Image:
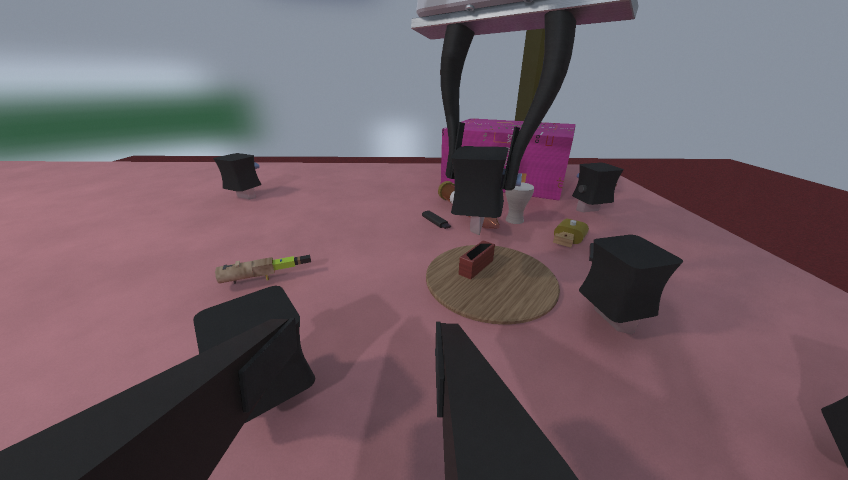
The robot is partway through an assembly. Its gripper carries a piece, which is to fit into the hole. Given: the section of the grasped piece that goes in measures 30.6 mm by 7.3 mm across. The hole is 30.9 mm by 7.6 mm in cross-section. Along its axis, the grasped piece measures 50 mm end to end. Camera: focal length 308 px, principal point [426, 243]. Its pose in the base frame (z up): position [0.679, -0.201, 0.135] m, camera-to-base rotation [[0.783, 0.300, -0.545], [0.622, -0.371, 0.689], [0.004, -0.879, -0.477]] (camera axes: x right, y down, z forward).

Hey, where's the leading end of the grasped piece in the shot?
[477, 225]
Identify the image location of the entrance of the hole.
[478, 250]
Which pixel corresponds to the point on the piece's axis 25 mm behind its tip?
[478, 191]
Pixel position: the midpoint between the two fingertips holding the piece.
[477, 183]
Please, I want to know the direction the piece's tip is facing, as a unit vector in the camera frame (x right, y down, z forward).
[0.04, 0.87, 0.49]
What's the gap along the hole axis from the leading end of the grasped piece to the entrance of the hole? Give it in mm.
24 mm
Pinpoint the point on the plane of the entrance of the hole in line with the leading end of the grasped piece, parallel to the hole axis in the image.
[474, 254]
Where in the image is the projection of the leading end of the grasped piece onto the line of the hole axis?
[480, 221]
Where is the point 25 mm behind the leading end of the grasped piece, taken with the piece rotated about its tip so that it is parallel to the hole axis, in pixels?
[480, 191]
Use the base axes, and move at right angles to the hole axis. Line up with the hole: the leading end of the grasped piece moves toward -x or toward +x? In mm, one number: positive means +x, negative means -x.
-1
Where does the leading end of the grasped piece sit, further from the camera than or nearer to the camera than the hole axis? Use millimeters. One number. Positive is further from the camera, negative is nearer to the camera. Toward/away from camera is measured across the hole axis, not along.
-7
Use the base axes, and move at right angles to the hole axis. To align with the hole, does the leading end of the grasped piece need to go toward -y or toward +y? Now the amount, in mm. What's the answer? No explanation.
7 mm +y
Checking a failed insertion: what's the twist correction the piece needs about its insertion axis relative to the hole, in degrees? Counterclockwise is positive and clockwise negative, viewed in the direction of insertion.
-23°
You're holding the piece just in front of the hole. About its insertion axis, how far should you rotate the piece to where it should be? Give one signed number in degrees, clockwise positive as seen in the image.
+23°
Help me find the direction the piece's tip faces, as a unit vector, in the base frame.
[0.02, 0.04, -1.00]
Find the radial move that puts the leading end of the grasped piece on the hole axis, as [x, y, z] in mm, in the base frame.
[-1.2, 6.9, 0.0]
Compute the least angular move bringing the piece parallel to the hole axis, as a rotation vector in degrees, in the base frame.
[-2, 1, 0]
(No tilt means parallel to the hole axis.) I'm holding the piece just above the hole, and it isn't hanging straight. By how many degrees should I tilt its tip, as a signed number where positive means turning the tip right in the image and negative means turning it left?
-2°
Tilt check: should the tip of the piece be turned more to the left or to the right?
left
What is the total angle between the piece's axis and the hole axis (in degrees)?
3
